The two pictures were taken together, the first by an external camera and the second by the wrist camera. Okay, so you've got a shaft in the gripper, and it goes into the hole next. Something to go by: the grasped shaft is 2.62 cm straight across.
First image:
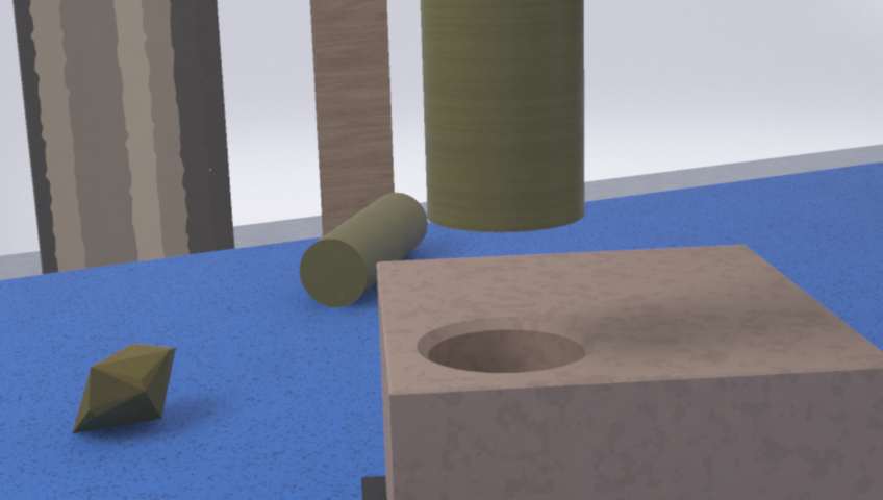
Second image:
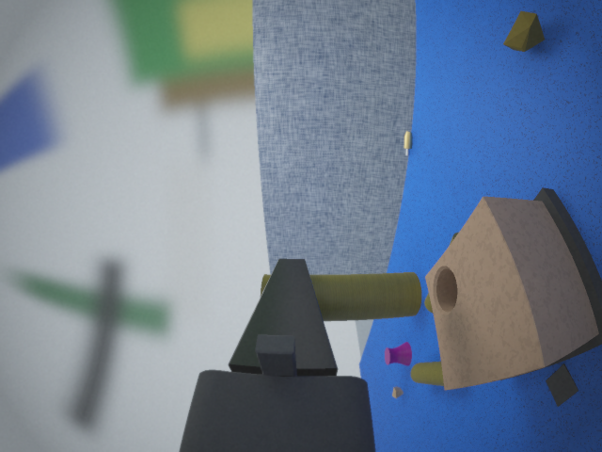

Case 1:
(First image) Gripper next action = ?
It's lined up and straight, so slide it straight in.
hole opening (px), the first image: (505, 343)
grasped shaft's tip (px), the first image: (505, 214)
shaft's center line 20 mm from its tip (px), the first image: (503, 94)
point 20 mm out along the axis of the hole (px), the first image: (503, 229)
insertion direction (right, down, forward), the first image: [0.03, 0.97, 0.24]
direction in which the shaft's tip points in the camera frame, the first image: [0.03, 0.97, 0.24]
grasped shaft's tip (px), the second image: (412, 294)
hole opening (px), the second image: (444, 290)
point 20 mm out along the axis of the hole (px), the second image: (416, 293)
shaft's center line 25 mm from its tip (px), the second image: (372, 296)
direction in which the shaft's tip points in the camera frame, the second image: [1.00, 0.00, -0.03]
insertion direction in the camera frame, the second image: [1.00, 0.00, -0.03]
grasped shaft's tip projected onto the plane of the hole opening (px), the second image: (444, 291)
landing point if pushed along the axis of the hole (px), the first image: (508, 343)
